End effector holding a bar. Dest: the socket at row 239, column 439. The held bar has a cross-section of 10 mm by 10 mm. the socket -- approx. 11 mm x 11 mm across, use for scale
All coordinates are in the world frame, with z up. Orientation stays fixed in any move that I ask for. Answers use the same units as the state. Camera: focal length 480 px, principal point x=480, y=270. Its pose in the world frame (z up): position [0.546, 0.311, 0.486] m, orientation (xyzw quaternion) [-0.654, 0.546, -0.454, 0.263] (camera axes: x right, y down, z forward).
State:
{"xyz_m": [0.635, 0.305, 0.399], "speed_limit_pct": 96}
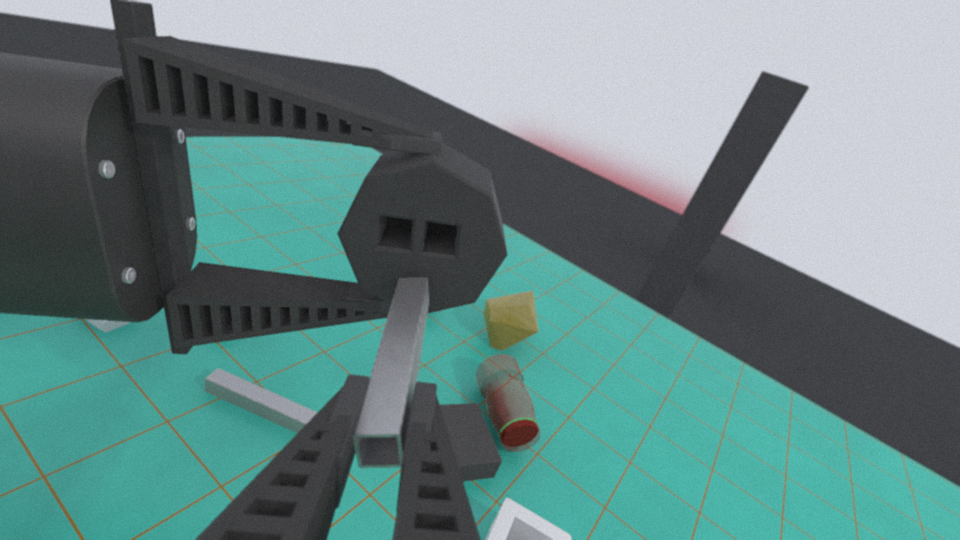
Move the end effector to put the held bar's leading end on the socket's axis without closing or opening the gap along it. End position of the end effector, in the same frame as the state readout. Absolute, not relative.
[0.636, 0.301, 0.419]
